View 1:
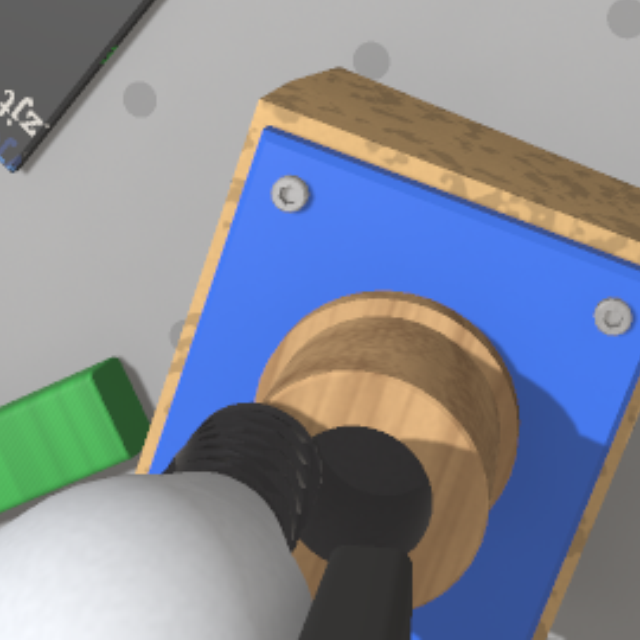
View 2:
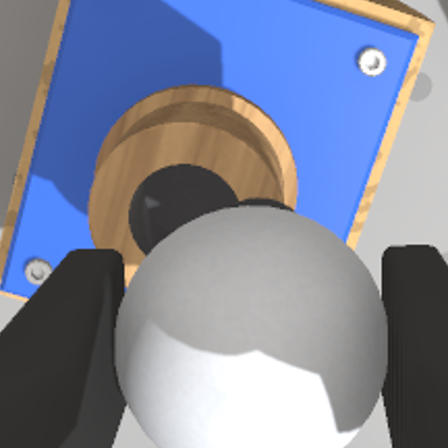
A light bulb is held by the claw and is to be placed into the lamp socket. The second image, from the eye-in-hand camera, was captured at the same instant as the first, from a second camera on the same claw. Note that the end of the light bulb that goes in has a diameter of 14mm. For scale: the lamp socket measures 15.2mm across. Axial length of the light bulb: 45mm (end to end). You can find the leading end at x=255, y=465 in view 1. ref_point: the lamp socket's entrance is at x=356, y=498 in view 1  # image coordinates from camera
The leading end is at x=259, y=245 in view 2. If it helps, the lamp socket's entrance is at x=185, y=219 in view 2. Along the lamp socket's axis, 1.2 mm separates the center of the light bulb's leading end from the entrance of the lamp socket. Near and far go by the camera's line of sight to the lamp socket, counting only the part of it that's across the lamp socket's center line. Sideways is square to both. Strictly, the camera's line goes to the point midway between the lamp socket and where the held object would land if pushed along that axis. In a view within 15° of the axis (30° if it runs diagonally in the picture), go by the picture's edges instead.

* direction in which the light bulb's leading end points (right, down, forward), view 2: [-0.02, -0.29, 0.96]
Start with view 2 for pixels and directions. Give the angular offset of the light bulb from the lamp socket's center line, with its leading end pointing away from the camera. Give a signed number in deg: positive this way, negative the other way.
0
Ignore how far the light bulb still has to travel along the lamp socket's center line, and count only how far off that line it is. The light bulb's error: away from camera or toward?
Away from the camera.
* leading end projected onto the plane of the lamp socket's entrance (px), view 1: x=259, y=459
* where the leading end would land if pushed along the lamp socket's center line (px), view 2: x=259, y=242
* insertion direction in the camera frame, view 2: [-0.01, -0.30, 0.96]
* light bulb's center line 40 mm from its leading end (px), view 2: x=249, y=383
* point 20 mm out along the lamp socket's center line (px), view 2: x=167, y=272
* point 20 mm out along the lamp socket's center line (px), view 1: x=306, y=628
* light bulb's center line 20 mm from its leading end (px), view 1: x=180, y=590
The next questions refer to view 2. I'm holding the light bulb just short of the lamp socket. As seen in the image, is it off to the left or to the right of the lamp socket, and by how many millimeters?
To the right, 10 mm
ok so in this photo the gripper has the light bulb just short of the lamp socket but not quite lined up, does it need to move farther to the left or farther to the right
farther to the left
